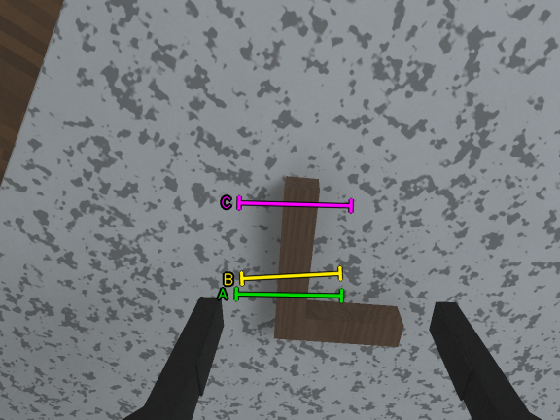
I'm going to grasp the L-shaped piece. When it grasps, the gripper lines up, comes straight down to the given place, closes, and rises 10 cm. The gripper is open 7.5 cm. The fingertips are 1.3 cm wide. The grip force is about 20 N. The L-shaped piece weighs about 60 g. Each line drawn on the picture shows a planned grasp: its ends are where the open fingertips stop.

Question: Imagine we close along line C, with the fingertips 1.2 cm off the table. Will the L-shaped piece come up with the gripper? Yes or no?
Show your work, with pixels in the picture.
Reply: Open fingertips: [239, 202] and [351, 205]
Way in: clear.
The fingers overlap it by 1.1 cm from their tips.
Width at the pads: 2.1 cm
Once gripped, the pads press on it head-on.
Weight: about 60 g
Center of mass: [317, 287], 7.0 cm horizontally from the middle of where it's gripped
The pads can hold that.
Answer: Yes
